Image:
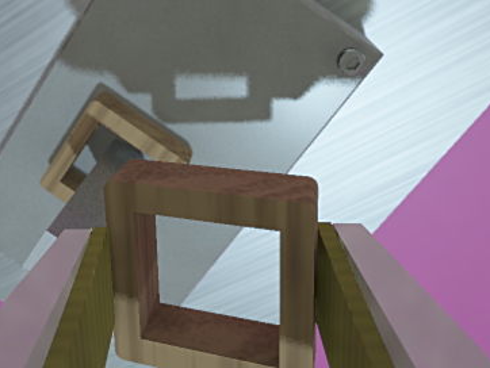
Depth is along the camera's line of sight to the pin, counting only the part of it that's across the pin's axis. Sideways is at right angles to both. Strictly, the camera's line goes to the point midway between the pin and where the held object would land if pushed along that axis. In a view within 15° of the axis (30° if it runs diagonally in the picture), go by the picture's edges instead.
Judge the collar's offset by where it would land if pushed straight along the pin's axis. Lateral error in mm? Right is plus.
24 mm

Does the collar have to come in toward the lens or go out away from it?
out

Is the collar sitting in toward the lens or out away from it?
in

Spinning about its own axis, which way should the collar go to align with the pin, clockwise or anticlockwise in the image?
It should go clockwise.

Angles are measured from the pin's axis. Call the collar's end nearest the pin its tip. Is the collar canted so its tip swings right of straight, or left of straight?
Right

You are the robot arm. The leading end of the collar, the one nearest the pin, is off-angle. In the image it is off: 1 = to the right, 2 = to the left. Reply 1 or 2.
1
